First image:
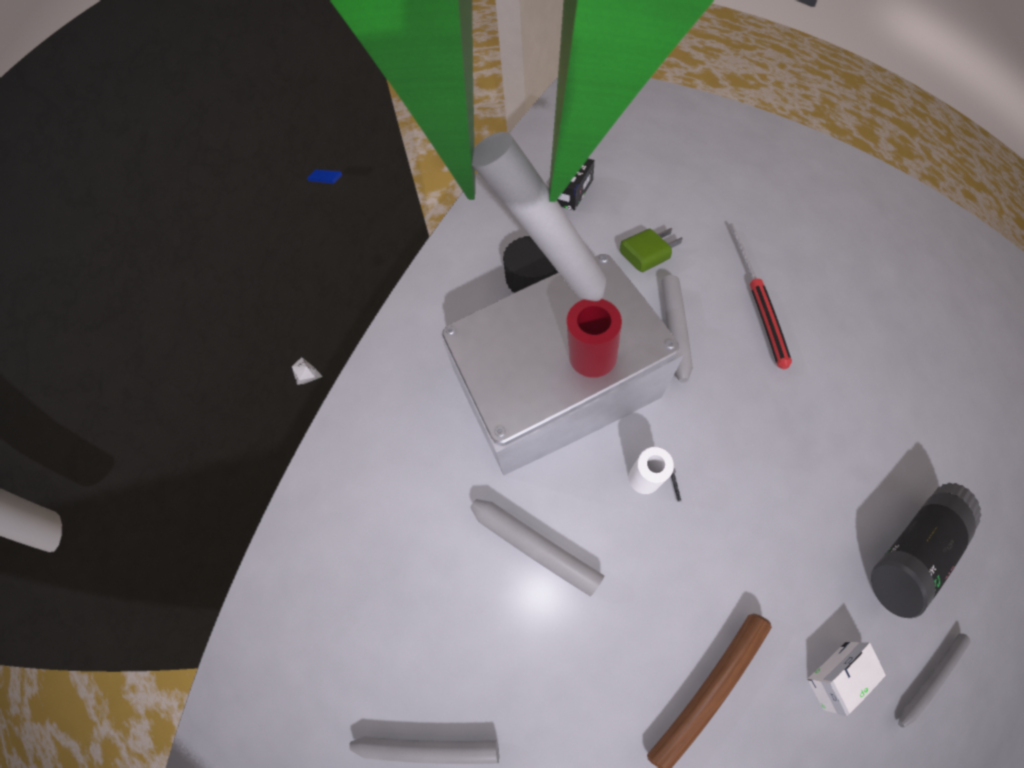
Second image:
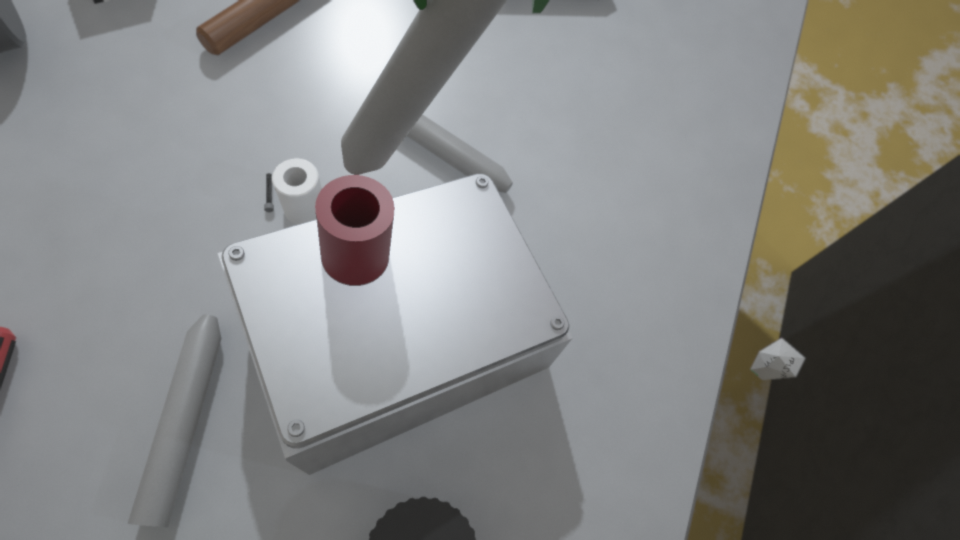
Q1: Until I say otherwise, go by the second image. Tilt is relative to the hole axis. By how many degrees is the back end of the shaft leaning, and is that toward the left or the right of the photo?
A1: 21°, toward the right.

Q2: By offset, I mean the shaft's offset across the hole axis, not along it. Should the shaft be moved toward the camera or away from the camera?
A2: toward the camera
